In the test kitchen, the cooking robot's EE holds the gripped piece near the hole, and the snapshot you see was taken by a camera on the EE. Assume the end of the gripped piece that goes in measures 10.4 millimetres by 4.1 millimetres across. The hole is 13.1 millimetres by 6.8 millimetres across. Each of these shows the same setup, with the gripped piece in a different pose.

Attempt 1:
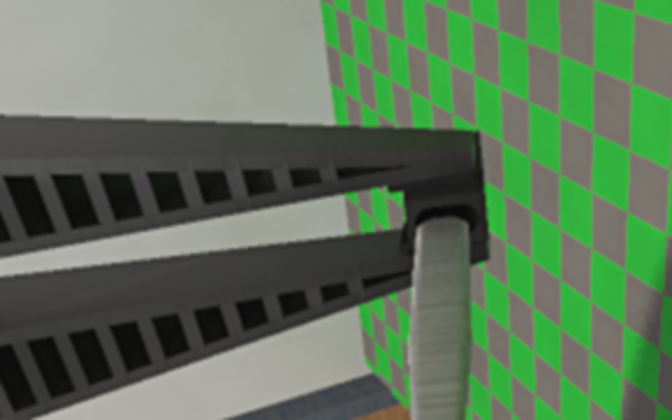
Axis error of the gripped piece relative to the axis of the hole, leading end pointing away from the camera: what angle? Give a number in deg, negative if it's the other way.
0.0
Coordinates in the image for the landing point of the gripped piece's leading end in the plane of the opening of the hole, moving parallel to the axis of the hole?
(442, 221)
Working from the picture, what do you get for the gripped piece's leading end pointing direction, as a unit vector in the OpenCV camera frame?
[0.00, -0.54, 0.84]
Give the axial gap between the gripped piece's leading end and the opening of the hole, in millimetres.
1.3 mm

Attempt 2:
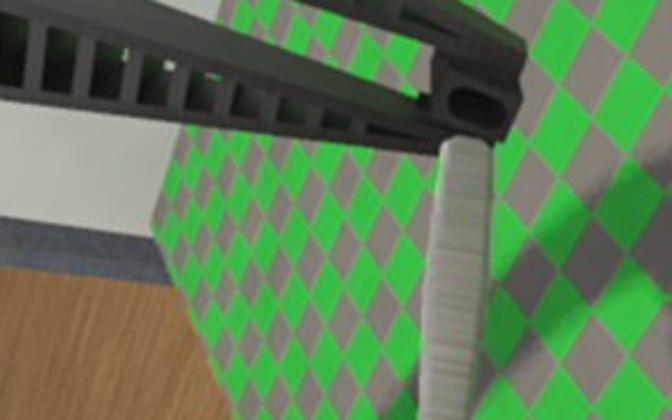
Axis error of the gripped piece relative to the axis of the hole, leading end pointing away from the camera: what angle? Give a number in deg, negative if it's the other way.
-6.0
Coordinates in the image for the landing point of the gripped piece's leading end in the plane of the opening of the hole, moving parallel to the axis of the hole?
(466, 113)
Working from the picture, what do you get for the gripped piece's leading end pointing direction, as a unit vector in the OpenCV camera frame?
[0.05, -0.66, 0.75]
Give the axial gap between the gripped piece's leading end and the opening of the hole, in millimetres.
17.7 mm

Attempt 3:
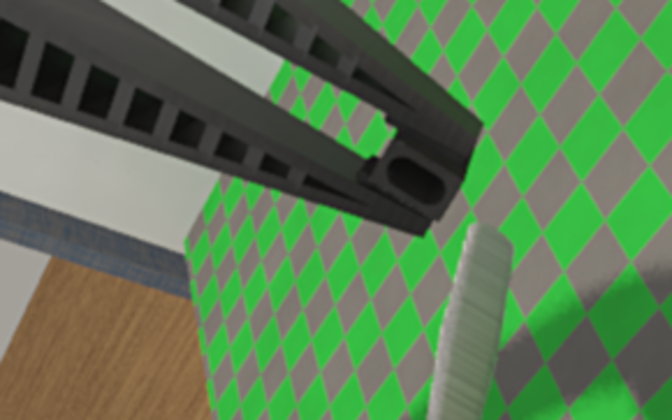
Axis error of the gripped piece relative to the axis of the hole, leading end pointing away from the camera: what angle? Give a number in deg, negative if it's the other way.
0.0
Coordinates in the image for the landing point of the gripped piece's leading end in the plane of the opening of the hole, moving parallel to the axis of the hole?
(493, 231)
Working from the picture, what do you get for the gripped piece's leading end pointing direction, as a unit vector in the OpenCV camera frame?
[0.11, -0.51, 0.85]
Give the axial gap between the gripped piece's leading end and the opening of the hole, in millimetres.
1.2 mm

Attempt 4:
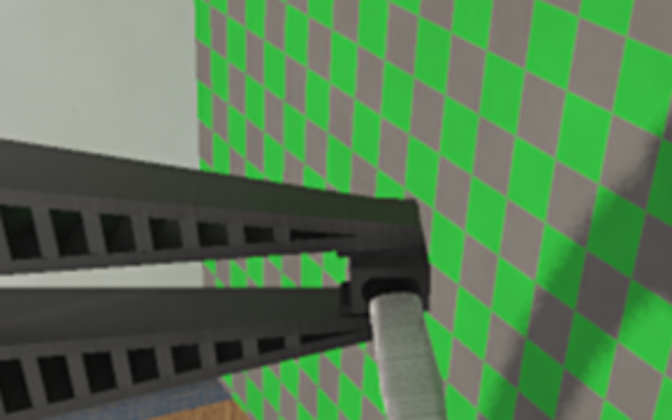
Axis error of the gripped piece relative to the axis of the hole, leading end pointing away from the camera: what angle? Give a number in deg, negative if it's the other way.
+9.4
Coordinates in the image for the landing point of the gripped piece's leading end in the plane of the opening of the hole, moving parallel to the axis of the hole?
(393, 290)
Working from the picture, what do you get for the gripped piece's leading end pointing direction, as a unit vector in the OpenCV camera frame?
[-0.11, -0.40, 0.91]
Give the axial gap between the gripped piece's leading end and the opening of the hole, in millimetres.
4.2 mm

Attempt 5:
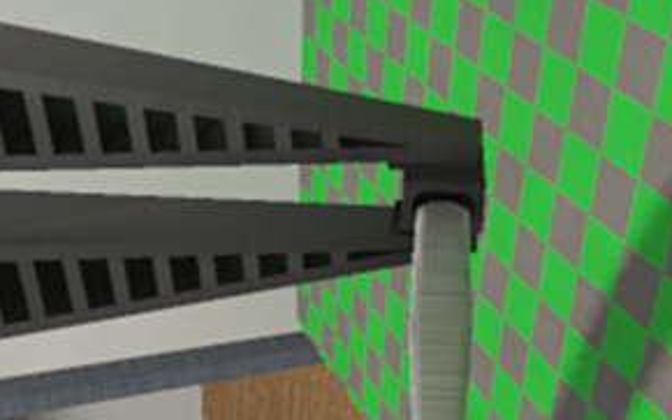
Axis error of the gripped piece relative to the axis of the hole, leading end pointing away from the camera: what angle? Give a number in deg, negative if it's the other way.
0.0
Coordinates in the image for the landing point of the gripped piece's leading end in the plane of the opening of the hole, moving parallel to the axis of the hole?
(443, 207)
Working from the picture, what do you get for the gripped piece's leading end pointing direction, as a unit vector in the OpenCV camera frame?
[0.00, -0.57, 0.82]
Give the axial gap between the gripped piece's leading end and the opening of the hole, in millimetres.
0.2 mm

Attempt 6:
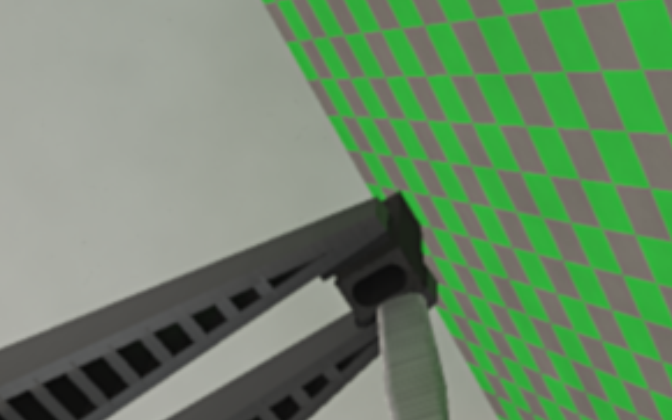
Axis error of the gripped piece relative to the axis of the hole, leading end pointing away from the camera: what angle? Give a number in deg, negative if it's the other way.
+5.9
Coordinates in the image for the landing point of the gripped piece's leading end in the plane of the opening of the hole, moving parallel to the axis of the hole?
(400, 289)
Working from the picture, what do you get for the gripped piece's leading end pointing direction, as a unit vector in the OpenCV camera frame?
[-0.09, -0.40, 0.91]
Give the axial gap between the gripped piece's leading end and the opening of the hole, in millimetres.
7.3 mm

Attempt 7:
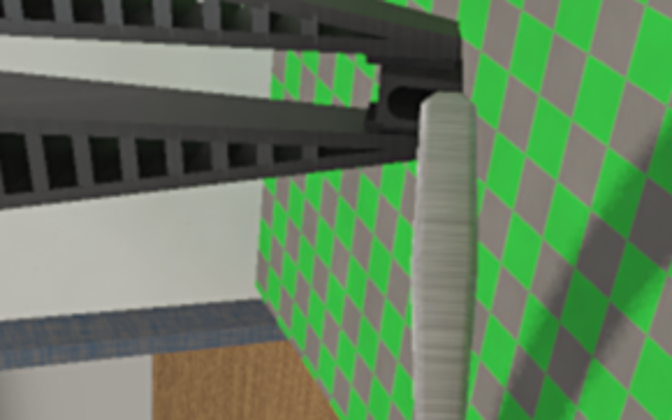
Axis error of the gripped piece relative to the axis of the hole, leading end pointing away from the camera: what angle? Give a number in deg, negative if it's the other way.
-12.3
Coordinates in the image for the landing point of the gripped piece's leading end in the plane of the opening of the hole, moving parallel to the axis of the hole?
(449, 79)
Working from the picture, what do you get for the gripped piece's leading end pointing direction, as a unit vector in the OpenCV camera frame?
[0.01, -0.73, 0.68]
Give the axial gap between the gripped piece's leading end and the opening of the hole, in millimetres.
12.0 mm

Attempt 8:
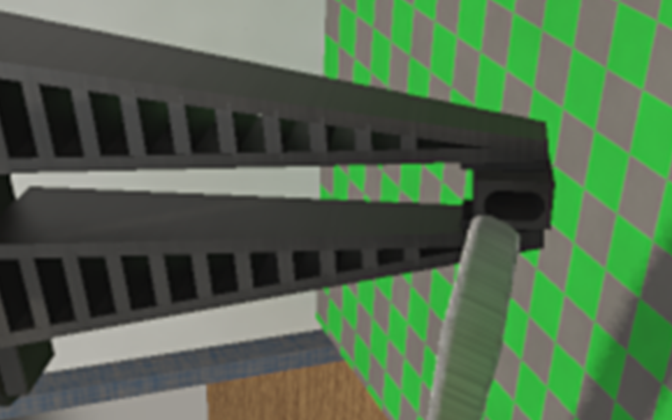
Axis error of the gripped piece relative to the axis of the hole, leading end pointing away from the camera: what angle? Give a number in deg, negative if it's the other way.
+3.3
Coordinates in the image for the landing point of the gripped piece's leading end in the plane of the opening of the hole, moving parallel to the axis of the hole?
(495, 204)
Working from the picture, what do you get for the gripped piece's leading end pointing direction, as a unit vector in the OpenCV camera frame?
[0.12, -0.52, 0.84]
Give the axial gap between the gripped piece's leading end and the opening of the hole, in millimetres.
10.9 mm
